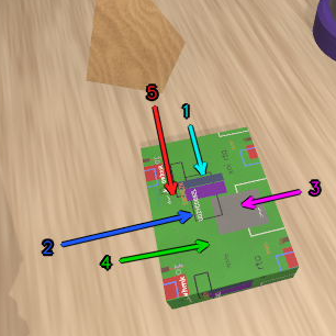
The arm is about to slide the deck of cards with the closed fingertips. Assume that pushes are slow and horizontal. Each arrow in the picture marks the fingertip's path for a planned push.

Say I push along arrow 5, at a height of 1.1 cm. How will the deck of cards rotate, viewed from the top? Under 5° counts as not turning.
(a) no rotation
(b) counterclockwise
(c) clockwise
b
